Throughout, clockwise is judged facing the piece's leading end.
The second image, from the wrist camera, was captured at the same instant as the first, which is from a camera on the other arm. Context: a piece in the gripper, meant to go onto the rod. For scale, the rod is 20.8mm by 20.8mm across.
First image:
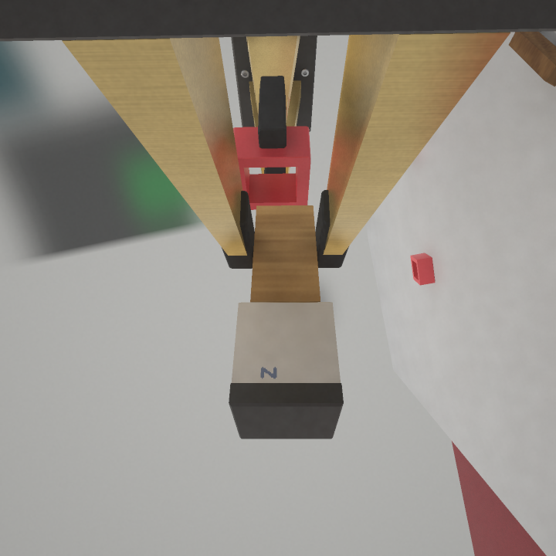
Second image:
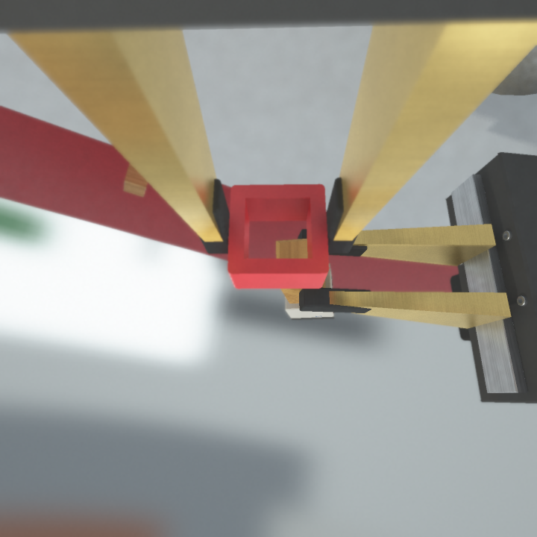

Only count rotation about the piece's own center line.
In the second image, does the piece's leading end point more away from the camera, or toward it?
Away
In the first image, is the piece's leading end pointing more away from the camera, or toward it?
Toward
